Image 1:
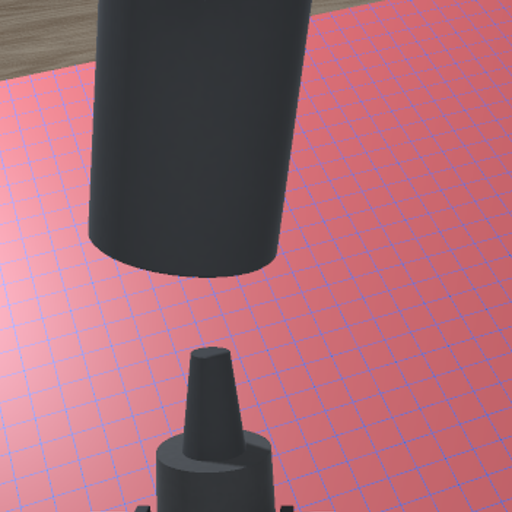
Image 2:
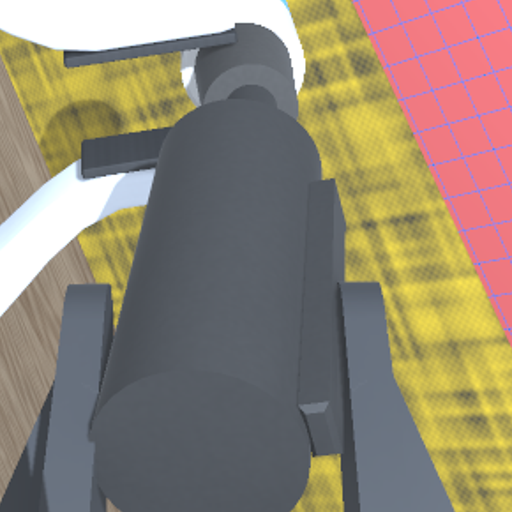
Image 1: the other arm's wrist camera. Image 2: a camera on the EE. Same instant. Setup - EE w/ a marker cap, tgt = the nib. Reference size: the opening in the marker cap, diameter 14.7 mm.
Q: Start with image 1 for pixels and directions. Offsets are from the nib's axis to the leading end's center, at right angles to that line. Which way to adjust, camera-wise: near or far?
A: Far.
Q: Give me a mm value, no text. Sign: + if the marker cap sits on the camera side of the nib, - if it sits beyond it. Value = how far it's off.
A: 2.1
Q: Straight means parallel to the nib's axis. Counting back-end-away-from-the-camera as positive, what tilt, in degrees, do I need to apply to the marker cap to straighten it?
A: 10 degrees
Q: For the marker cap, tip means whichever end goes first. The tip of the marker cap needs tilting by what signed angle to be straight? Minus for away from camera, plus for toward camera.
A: +10°
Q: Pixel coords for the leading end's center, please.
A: [184, 242]
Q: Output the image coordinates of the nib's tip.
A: [210, 352]
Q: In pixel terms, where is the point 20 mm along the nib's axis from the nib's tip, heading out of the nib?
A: [202, 150]
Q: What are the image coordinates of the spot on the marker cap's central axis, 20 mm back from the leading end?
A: [204, 23]
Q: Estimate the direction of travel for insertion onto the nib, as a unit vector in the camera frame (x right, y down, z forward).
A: [0.00, 0.96, 0.29]
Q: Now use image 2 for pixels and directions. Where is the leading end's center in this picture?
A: [240, 169]
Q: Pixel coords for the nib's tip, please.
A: [256, 141]
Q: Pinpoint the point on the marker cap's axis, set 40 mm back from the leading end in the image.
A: [201, 440]
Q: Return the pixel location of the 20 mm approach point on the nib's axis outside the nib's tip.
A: [269, 214]
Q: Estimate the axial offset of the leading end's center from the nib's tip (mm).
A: 11.6 mm
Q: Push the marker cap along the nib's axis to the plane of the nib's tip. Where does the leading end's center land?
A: [234, 129]
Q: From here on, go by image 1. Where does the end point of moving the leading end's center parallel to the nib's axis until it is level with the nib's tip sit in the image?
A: [189, 359]
